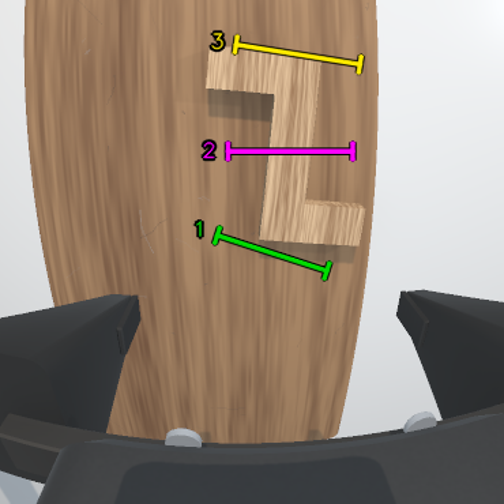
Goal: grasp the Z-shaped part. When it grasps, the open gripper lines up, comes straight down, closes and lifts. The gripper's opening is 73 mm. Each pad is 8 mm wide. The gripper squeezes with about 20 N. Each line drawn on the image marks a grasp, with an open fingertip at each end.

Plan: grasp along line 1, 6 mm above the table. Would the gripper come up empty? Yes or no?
Yes
